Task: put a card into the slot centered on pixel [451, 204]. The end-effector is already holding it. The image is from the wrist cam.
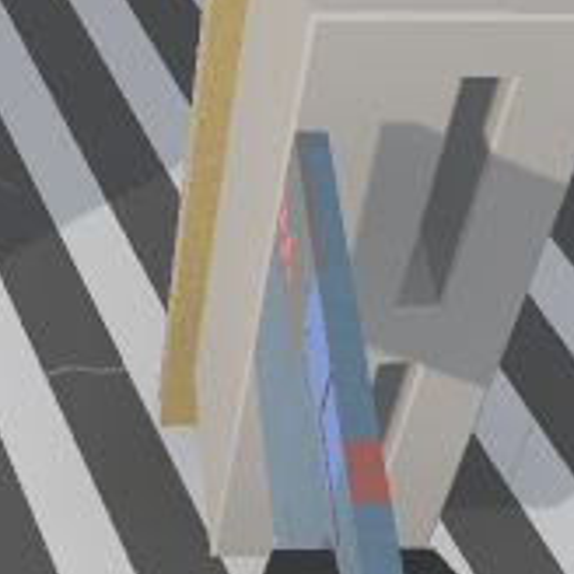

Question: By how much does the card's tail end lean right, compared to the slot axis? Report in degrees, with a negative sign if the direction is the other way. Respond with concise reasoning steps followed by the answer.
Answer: Leading end at [286, 248]
20 mm back along its center line: [323, 510]
If it were straight, that would be at [325, 511]
The difference has a component of 1.6 px left
At about 16.77 px/mm, that's 1.6 / 16.77 = 0.1 mm
Its tail end leans asin(0.1 / 20) = 0° that way
So: 0
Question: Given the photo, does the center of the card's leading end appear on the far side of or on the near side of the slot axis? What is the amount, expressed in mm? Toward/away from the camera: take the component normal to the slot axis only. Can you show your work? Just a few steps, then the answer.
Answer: Leading end at [286, 248], slot at [451, 204]
Gap along the axis ≈ 4.1 mm
Pushed straight in, it lands at [280, 202]
Its miss has a component of 32.5 px to the near side
Scale that way ≈ 8.92 px/mm
Offset = 32.5 / 8.92 = 3.6 mm
So: 3.6 mm to the near side
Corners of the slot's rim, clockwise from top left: [465, 80], [513, 80], [438, 309], [397, 309]
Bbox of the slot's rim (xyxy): [397, 80, 513, 309]
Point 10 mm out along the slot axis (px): [478, 320]
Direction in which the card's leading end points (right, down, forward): [-0.03, -0.73, 0.68]
